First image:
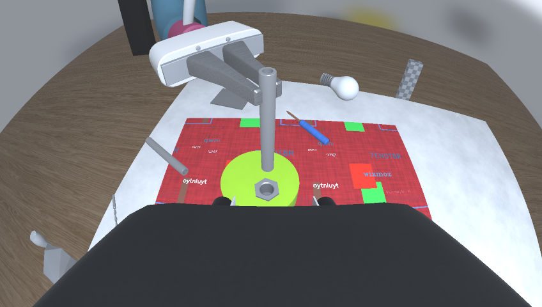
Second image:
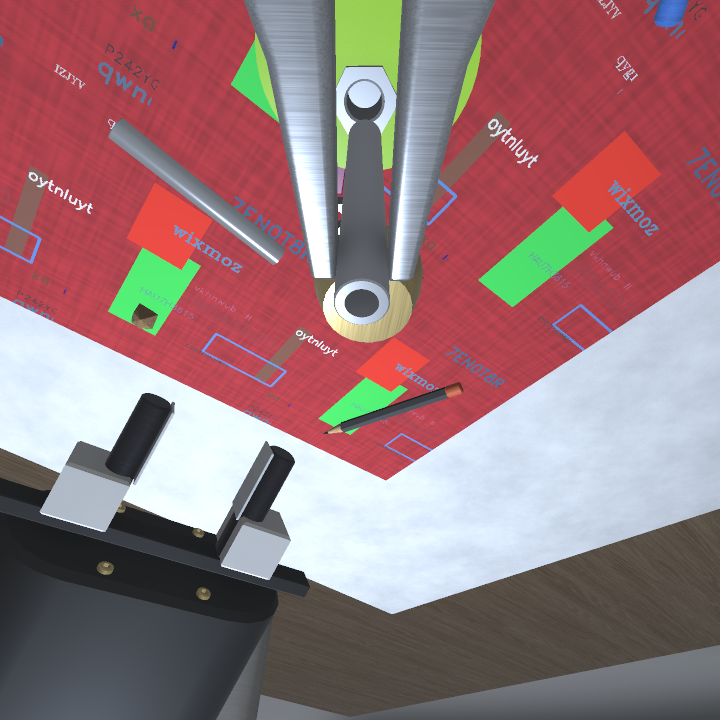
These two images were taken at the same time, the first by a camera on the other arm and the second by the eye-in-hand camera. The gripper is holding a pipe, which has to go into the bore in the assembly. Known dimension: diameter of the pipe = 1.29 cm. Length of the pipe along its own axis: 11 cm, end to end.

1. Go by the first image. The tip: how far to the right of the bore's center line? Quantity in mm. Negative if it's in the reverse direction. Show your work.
Tip at (267, 167), bore at (266, 188)
Gap along the axis ≈ 43.3 mm
Pushed straight in, it lands at (267, 189)
Its miss has a component of 1.1 px to the right
Scale that way ≈ 0.84 px/mm
Offset = 1.1 / 0.84 = 1.3 mm
Answer: 1.3
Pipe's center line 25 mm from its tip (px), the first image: (267, 151)
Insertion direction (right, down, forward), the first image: [-0.01, 0.66, 0.76]
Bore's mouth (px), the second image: (364, 102)
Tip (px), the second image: (364, 137)
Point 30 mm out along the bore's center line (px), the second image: (363, 122)
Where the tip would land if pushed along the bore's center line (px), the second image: (365, 105)
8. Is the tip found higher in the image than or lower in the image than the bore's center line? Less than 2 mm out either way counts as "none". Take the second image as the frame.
none
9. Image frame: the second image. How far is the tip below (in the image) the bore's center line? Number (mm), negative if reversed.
1.3
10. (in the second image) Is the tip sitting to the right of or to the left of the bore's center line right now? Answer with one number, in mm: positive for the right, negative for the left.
0.6
